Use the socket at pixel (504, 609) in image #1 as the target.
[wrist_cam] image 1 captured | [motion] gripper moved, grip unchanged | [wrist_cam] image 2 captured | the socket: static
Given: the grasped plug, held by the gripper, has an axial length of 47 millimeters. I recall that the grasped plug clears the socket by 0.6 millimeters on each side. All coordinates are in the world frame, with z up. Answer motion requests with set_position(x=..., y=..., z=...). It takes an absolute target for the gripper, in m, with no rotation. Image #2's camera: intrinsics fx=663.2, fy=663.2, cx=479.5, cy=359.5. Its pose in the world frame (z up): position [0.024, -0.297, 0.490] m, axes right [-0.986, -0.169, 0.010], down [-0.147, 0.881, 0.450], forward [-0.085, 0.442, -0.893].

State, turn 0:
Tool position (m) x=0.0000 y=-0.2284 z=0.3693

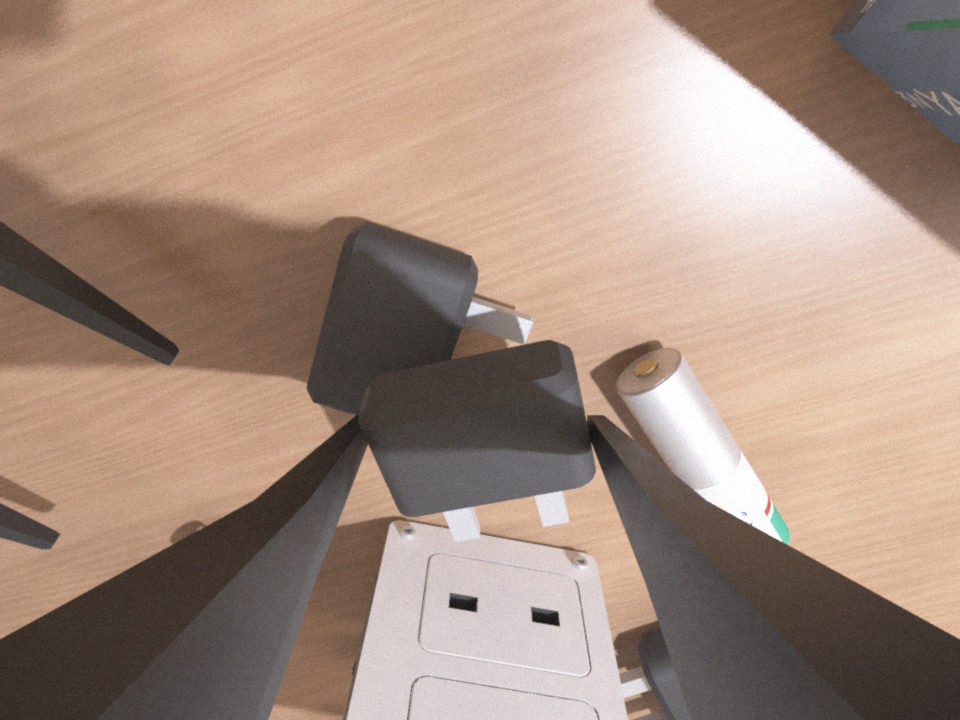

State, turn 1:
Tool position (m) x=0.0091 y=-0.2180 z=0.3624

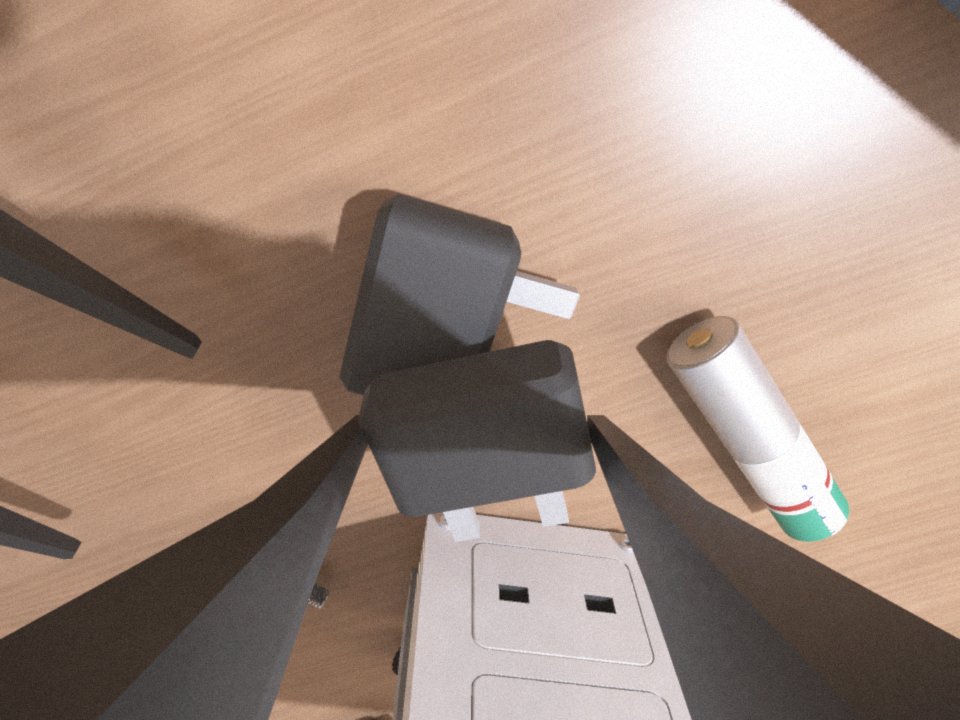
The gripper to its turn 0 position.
set_position(x=0.0000, y=-0.2284, z=0.3693)
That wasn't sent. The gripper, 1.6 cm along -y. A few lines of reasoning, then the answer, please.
Now at x=0.0091 y=-0.2180 z=0.3624
Move by x=0.0000 y=-0.0160 z=0.0000
x: 0.0091 + 0.0000 = 0.0091
y: -0.2180 - 0.0160 = -0.2340
z: 0.3624 + 0.0000 = 0.3624
=> set_position(x=0.0091, y=-0.2340, z=0.3624)
